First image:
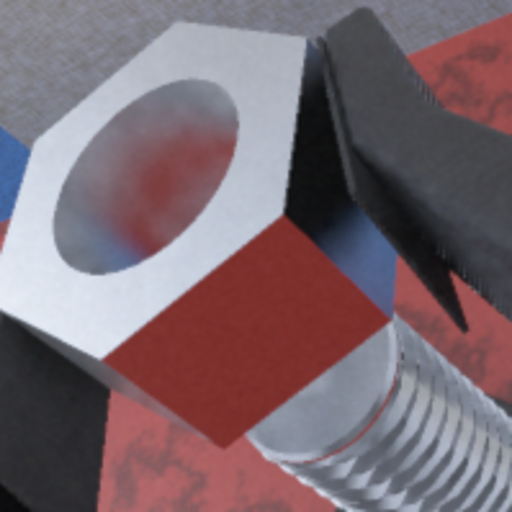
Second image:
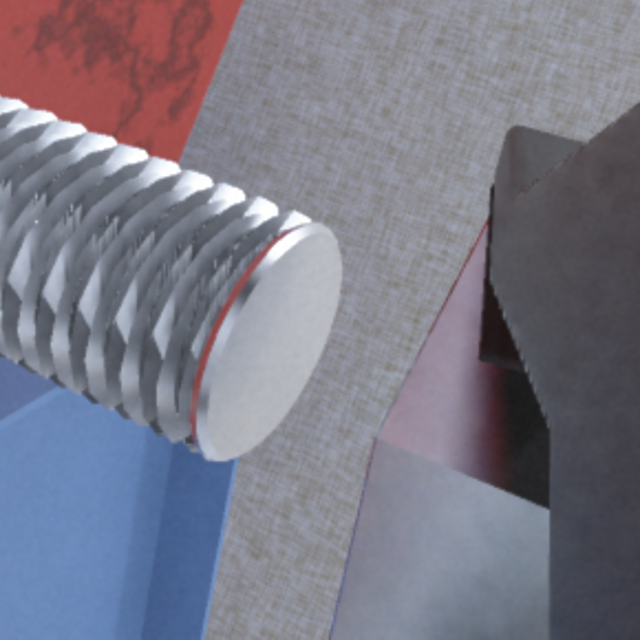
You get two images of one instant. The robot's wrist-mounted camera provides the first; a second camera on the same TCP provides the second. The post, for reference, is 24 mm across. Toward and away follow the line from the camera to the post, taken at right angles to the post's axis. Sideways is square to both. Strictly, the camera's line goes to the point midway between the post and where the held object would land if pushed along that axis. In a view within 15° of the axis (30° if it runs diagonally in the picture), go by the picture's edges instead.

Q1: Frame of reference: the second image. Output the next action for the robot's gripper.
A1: Tilt the gripped component's rear end 3° closer to the camera, pivoting on its leading end. Move the gripped component 0.8 mm up in the image and 5.0 mm closer to the camera. Then push it straight on.
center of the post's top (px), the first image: [310, 368]
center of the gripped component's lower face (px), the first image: [252, 272]
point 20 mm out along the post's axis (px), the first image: [215, 293]
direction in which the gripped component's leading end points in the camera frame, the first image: [0.58, 0.56, 0.59]
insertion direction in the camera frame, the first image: [0.57, 0.52, 0.64]
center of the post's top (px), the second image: [280, 343]
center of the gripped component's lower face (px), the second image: [437, 423]
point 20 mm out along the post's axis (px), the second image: [474, 430]
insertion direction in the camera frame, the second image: [-0.90, -0.31, 0.29]
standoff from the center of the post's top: 15.4 mm
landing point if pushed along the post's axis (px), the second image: [294, 359]
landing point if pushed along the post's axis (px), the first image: [322, 330]
